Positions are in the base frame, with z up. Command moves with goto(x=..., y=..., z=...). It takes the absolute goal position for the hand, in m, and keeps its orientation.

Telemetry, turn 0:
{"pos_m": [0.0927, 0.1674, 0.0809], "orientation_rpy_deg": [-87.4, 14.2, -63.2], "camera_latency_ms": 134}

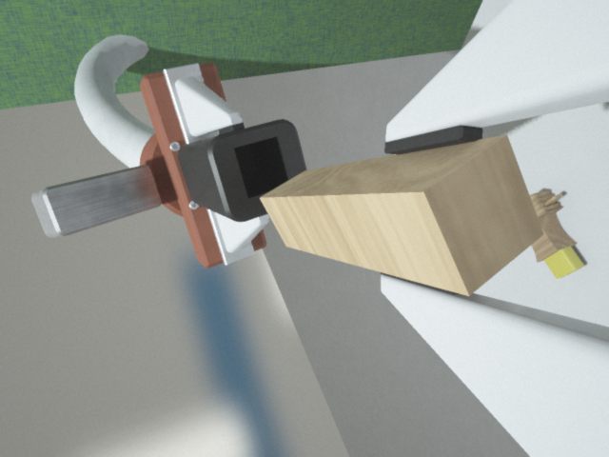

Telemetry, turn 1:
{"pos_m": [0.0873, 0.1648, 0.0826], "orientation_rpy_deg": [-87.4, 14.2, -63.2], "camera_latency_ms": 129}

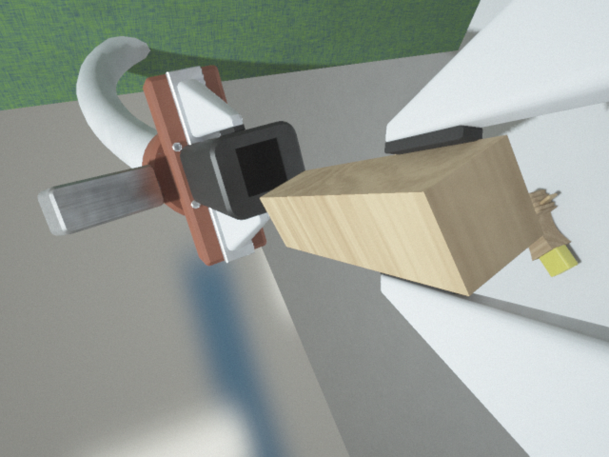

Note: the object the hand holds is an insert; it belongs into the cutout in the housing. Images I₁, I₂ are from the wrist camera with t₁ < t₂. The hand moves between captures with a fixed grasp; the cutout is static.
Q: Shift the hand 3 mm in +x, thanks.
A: goto(x=0.0903, y=0.1648, z=0.0826)
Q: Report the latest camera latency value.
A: 129 ms
